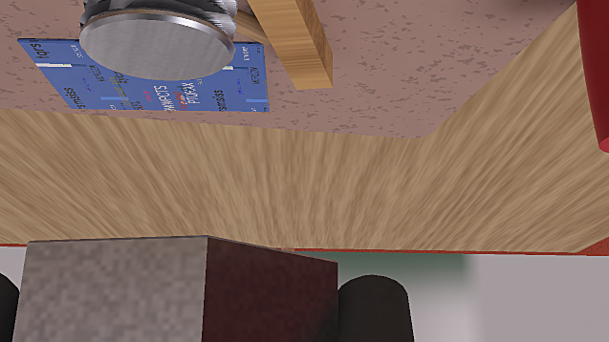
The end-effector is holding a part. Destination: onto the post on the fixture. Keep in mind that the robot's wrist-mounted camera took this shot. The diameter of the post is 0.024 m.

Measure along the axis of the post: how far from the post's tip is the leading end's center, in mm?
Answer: 31.0 mm

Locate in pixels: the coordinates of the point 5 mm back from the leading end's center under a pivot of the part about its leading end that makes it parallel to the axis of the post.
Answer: (175, 301)

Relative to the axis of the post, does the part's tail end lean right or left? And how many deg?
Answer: 0°

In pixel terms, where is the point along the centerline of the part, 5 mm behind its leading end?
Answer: (175, 301)

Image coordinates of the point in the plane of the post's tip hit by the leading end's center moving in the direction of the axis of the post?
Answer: (193, 57)

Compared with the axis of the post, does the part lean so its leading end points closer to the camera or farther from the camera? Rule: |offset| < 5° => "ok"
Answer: ok

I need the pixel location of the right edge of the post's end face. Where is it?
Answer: (229, 59)

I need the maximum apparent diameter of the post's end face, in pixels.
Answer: 147

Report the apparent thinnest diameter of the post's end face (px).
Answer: 59

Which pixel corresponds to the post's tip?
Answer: (157, 52)

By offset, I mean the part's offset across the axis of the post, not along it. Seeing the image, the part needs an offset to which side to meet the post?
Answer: The left

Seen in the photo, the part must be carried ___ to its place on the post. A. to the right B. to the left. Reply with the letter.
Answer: B

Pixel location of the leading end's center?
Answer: (178, 264)

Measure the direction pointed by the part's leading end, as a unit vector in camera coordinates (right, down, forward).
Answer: [0.01, -0.92, 0.38]
